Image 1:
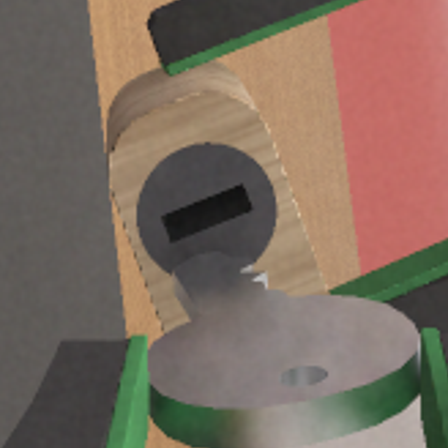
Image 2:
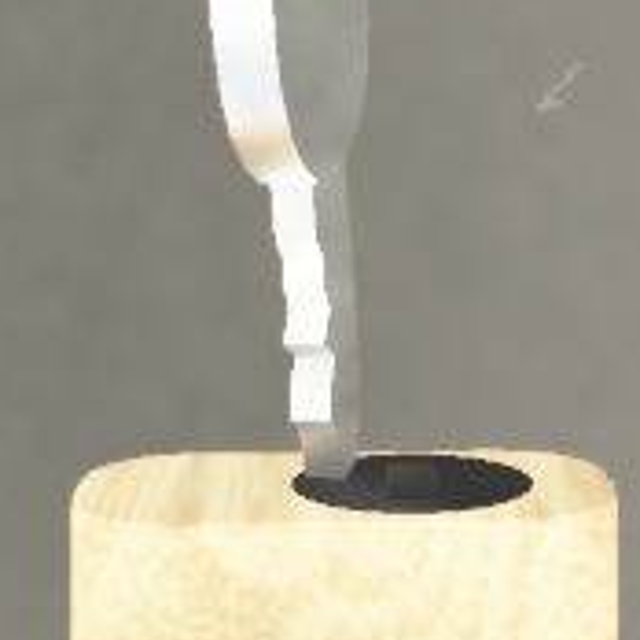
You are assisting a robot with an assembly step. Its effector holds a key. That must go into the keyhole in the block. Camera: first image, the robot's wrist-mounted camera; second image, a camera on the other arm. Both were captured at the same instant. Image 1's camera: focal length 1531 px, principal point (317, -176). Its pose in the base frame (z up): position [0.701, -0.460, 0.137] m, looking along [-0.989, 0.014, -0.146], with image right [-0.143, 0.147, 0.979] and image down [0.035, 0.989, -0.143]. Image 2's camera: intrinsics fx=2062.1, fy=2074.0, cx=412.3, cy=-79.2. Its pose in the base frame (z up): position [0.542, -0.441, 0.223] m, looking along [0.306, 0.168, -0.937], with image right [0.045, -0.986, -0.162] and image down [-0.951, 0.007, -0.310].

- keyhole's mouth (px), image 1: (207, 213)
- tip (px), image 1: (207, 264)
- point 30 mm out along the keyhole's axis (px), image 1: (232, 300)
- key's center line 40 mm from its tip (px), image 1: (317, 413)
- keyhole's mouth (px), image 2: (412, 482)
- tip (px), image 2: (330, 470)
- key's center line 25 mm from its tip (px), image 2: (301, 61)
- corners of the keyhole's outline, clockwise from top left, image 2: (385, 464), (433, 464), (440, 501), (388, 502)
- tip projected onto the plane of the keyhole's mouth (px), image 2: (330, 476)
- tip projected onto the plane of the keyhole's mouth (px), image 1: (207, 263)

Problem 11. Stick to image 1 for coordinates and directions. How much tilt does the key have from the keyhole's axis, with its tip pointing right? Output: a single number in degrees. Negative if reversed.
-8

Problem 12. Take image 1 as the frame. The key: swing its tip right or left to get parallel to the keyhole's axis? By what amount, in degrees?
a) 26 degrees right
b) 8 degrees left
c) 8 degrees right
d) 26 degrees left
c

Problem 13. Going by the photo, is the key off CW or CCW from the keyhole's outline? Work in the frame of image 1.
It's off 13° CW.

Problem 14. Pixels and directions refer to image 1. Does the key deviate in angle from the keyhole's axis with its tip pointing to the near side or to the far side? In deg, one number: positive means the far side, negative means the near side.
-3

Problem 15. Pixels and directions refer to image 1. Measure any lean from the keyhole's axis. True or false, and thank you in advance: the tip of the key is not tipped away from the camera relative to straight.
True

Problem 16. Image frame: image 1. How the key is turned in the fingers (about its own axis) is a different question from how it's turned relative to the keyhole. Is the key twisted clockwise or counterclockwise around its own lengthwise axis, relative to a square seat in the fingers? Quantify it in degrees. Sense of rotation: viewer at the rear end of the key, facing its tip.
counterclockwise, 6 degrees

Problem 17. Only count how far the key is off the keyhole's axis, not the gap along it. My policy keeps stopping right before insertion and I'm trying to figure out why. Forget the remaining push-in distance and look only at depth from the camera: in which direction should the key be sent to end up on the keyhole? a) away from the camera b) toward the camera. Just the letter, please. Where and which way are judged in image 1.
b

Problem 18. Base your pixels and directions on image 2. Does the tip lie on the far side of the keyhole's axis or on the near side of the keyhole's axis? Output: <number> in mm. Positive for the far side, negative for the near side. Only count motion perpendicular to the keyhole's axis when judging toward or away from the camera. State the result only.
2

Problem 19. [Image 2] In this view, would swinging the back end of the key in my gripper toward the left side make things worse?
Yes

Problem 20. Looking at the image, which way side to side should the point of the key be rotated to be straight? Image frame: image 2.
Left

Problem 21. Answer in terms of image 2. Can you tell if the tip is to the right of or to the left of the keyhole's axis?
left

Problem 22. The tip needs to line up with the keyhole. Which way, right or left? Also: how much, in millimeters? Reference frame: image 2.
right, 5 mm
